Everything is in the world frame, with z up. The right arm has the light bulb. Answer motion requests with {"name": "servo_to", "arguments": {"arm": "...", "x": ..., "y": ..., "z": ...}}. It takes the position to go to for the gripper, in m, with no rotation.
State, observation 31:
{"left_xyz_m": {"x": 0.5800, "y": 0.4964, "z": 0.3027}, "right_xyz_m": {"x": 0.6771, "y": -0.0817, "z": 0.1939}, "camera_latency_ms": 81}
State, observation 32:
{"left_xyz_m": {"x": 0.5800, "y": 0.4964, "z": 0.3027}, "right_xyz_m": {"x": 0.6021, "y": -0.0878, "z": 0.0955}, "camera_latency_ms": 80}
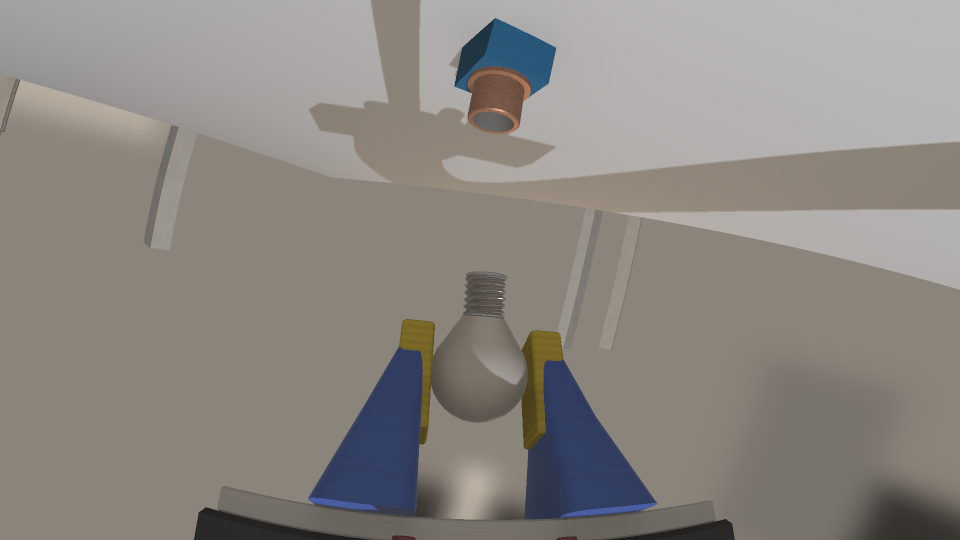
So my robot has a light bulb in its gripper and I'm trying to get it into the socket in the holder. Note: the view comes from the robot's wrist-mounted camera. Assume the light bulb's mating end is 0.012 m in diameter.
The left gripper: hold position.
{"name": "servo_to", "arguments": {"arm": "left", "x": 0.5800, "y": 0.4964, "z": 0.3027}}
